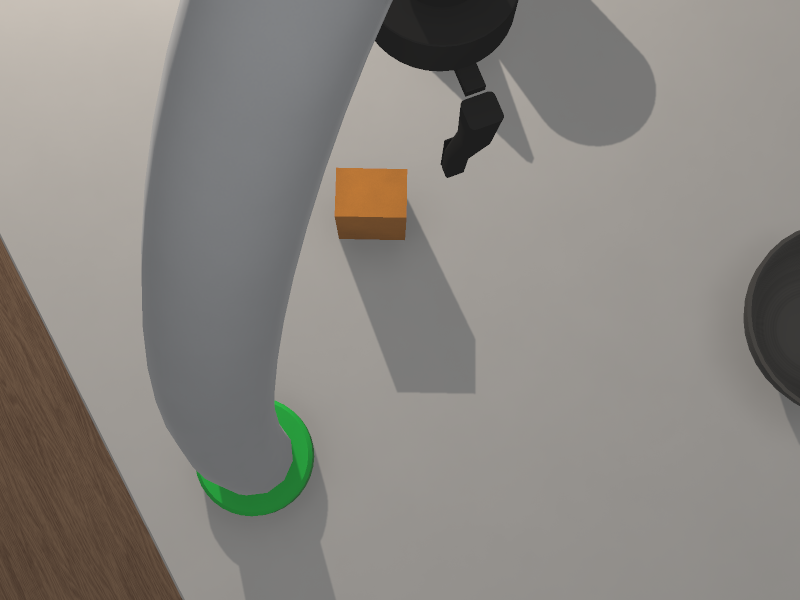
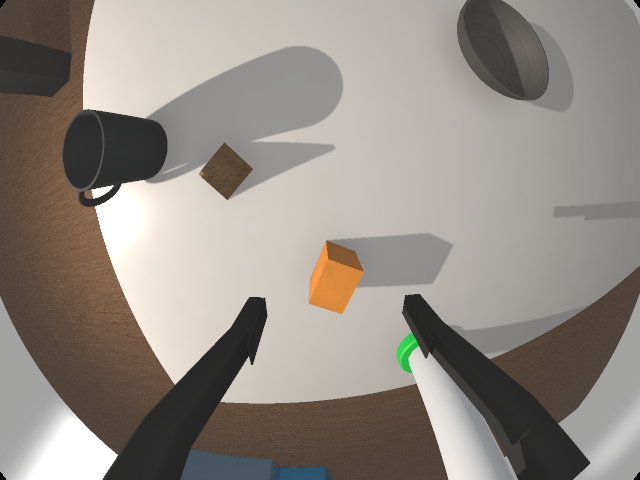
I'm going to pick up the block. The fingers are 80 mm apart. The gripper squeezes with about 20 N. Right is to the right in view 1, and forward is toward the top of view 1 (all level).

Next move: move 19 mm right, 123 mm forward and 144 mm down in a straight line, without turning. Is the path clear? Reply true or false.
true
